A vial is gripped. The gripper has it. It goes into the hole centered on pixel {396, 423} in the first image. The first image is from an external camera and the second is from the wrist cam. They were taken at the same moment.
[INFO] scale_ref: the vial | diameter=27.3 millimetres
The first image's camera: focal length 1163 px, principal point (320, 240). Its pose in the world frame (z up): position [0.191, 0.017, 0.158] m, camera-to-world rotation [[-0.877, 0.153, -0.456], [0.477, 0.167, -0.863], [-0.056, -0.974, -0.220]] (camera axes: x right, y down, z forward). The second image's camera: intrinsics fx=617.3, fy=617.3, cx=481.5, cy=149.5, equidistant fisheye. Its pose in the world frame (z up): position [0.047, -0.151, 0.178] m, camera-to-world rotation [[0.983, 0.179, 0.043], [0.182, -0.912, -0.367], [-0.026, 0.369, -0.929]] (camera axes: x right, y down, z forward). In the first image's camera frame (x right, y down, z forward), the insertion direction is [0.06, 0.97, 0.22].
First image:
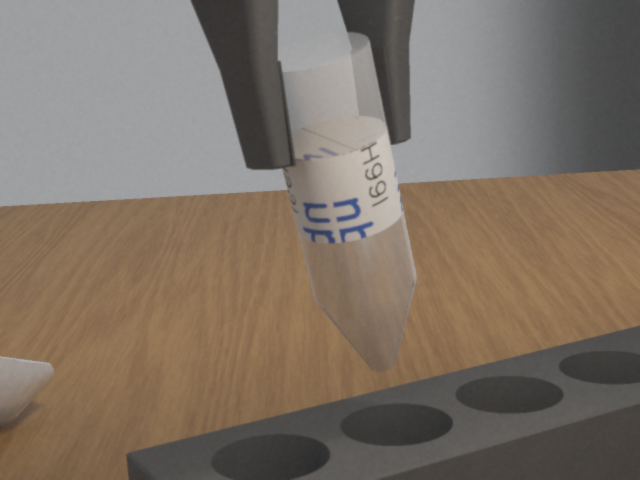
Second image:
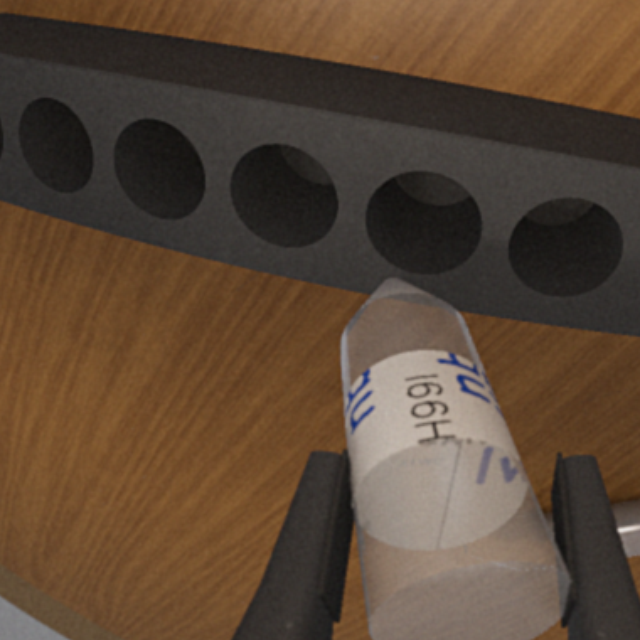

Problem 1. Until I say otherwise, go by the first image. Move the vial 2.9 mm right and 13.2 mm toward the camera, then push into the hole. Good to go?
No. Swing the vial's rear end 8.5° right and 12.8° away from the camera, pivoting on its tip. Then make that move, and push it straight in.
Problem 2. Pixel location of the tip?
(382, 364)
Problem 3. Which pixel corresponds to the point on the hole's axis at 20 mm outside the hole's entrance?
(393, 350)
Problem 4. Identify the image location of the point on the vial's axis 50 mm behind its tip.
(345, 198)
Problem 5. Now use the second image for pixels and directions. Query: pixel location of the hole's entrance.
(423, 225)
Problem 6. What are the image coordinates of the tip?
(393, 290)
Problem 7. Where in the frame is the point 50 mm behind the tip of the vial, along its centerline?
(424, 430)
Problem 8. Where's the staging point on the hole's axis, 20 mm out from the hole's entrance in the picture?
(413, 268)
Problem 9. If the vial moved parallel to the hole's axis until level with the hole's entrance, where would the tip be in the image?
(400, 264)
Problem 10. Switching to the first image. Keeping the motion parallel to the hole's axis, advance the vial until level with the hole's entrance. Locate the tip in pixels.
(384, 405)
